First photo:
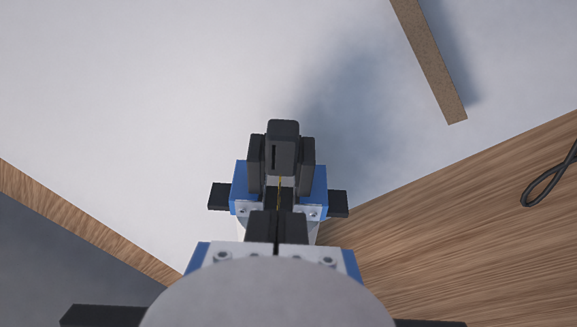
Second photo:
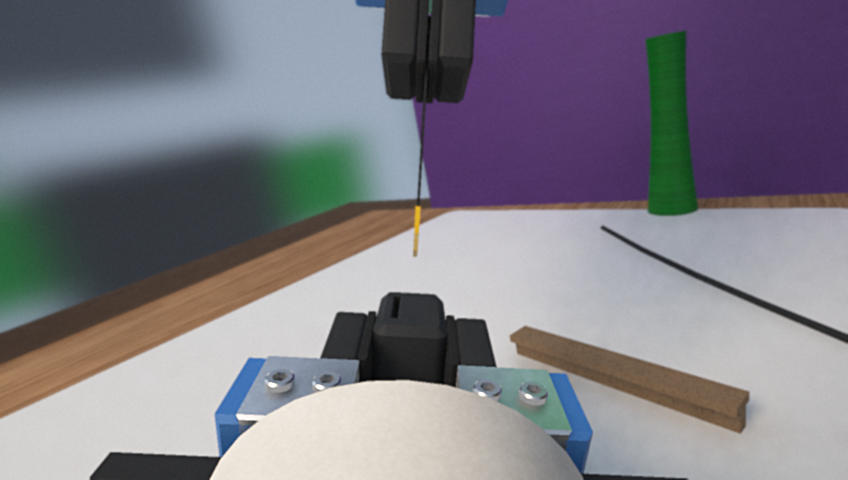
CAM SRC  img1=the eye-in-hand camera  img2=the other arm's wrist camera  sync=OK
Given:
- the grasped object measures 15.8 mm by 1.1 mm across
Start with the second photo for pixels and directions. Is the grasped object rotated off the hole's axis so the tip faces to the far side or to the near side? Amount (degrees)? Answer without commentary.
19.4° to the near side
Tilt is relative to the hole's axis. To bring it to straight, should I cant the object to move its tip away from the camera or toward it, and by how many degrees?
Tip away from the camera, 19.4°
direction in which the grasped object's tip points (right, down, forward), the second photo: [-0.06, 0.99, -0.12]
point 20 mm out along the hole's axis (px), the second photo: (399, 230)
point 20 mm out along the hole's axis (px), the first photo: (271, 183)
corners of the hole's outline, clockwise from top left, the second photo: (394, 295), (400, 295), (397, 317), (390, 317)
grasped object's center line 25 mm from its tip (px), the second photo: (421, 152)
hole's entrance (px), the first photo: (273, 157)
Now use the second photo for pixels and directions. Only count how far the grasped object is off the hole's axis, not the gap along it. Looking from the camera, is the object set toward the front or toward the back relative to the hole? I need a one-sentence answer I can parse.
It is set toward the front.
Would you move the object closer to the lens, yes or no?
No
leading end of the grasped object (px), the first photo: (279, 188)
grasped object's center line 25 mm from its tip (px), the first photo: (278, 212)
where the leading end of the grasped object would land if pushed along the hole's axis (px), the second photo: (411, 316)
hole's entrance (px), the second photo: (396, 305)
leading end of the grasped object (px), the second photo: (415, 254)
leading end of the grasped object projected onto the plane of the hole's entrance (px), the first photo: (280, 167)
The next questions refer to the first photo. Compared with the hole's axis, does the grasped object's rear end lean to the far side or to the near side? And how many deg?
19.4° to the near side
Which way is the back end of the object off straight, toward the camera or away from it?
Toward the camera, by 19.4°.
